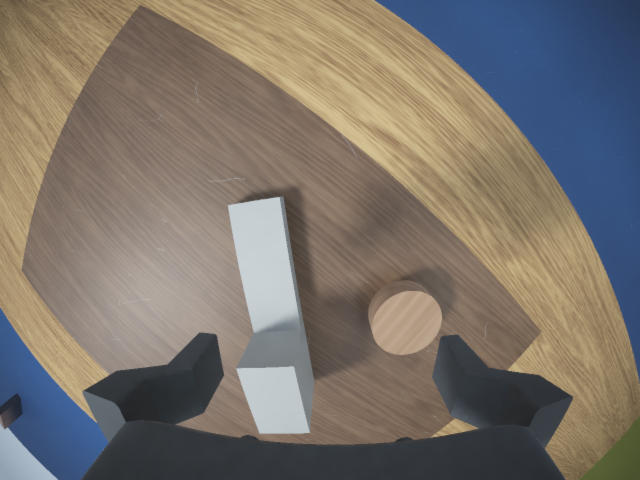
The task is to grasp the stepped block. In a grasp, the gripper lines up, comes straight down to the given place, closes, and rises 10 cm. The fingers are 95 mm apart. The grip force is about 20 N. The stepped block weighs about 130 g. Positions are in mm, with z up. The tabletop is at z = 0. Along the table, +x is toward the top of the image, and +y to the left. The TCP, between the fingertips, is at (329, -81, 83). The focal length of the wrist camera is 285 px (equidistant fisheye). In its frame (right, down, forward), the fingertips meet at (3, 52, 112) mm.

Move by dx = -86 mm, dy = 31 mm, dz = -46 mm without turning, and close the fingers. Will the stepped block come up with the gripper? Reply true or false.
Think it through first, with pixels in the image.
Open fingertips: (221, 411) and (351, 420)
Their height above the table: 37 mm
Way in: clear.
The fingers overlap it by 20 mm from their tips.
Width at the pads: 33 mm
Once gripped, the pads press on it head-on.
Weight: about 130 g
Center of mass: (277, 347), 47 mm horizontally from the middle of where it's gripped
The pads can hold that.
Answer: true
